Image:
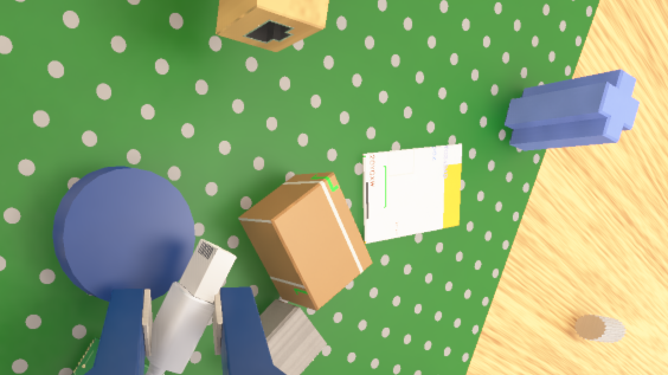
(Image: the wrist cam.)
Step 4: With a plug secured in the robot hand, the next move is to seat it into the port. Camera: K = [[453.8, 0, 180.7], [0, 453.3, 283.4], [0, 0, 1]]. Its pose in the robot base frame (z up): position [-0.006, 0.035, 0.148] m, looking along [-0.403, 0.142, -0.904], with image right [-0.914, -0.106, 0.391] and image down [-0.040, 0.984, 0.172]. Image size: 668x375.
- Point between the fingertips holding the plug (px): (182, 304)
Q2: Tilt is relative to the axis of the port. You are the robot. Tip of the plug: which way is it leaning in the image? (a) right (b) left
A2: a
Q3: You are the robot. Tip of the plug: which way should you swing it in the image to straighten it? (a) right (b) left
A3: b
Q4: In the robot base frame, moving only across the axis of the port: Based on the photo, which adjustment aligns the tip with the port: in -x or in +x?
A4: -x
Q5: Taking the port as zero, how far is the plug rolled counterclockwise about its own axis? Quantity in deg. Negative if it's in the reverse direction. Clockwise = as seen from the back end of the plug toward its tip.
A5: -1
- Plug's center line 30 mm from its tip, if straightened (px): (206, 347)
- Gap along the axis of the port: 0.059 m
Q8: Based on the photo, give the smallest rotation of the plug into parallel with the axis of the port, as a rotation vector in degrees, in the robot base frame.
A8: [10, 0, 18]
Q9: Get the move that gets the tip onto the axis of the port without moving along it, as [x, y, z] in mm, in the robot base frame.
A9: [-5.7, 0.0, 3.0]
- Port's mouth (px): (267, 32)
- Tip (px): (218, 247)
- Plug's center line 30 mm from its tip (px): (172, 337)
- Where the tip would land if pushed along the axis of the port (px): (243, 30)
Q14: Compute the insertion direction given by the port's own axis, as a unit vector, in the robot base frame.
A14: [0.00, -1.00, 0.00]
